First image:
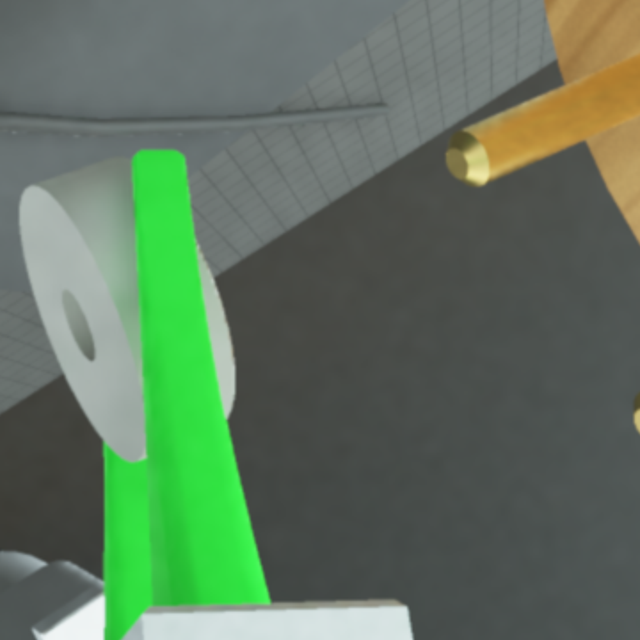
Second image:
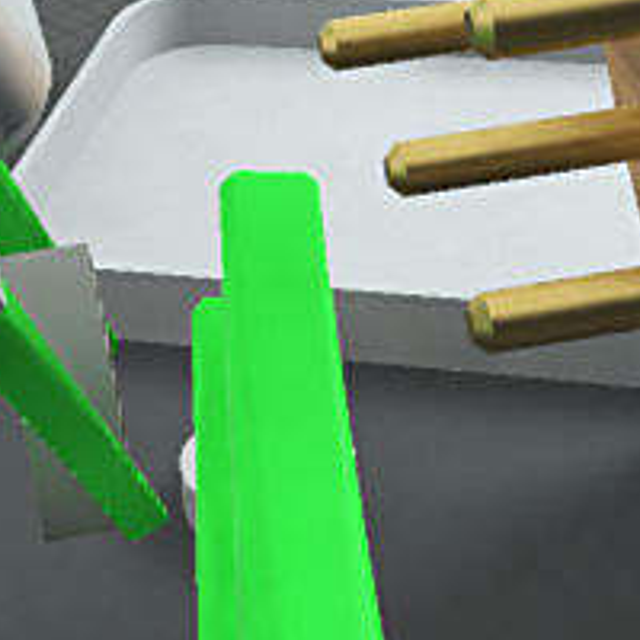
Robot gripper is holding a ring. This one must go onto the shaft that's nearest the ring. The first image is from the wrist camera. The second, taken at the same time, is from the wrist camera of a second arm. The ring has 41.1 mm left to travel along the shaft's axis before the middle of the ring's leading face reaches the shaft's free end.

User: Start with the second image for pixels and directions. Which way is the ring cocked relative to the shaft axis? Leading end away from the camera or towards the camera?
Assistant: towards
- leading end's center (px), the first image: [161, 292]
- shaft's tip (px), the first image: [457, 163]
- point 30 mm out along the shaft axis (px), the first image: [246, 255]
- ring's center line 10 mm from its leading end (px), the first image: [81, 324]
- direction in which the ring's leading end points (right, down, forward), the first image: [0.90, -0.35, 0.25]
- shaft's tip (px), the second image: [469, 325]
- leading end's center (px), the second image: [111, 384]
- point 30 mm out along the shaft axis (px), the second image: [209, 368]
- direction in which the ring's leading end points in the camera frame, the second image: [0.98, -0.18, 0.04]
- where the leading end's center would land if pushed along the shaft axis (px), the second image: [469, 325]
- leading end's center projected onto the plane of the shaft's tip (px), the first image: [457, 163]
